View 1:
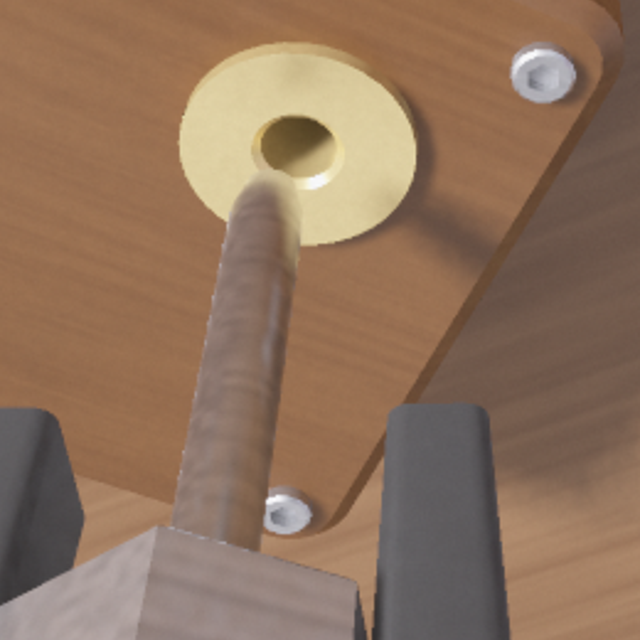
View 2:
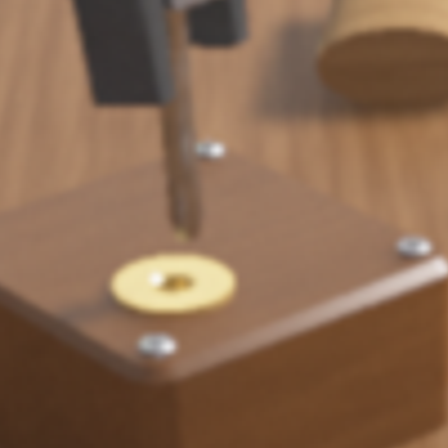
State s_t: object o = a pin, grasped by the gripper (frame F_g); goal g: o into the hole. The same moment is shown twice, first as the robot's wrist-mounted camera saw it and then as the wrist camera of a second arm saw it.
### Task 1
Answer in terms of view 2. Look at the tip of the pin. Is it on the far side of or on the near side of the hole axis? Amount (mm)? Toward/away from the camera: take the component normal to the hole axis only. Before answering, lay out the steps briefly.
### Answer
View 2: leading end at (187, 235), hole at (173, 282)
View 1: leading end at (271, 188), hole at (298, 152)
Let g be the gap along the axis, d the offset away from view 2's camera, and s the offset to the right in view 2
s ≈ 2.3 mm
In view 2 it looks 6.1 mm out along the axis: 0.9 g + 0.43 d = 6.1
In view 1 it looks -1.3 mm across the axis (right is positive): -0.76 d - 0.65 s = -1.3
Solving: g = 6.9 mm, d = -0.3 mm
Final answer: Near side, 0.3 mm

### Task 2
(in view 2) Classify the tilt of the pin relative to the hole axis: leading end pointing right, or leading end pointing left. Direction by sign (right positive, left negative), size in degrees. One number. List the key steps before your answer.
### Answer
Leading end at (187, 235)
30 mm back along its center line: (167, 18)
If it were straight, that would be at (177, 17)
The difference has a component of 9.8 px left
At about 7.85 px/mm, that's 9.8 / 7.85 = 1.2 mm
Its back end leans asin(1.2 / 30) = 2° that way, so its leading end points right
Final answer: 2

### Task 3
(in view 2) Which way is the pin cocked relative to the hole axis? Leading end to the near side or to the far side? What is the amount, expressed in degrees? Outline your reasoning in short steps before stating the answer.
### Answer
If it were straight, the pin would be seen about 66° from end-on
It's seen about 65° from end-on
Its back end leans 66 - 65 = 1° to the near side, so its leading end points to the far side
Final answer: Far side, 1°

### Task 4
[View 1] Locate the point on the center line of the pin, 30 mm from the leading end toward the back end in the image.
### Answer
(208, 579)

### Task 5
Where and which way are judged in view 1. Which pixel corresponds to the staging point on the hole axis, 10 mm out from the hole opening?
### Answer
(280, 245)

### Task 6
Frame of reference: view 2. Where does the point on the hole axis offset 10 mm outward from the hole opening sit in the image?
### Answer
(169, 214)

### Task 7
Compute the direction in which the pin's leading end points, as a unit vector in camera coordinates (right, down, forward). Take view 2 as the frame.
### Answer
[0.07, 0.81, 0.58]

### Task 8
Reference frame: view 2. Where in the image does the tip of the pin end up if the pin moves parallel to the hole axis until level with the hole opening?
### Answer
(190, 282)

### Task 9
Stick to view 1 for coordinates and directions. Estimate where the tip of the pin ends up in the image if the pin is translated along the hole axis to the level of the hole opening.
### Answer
(284, 126)
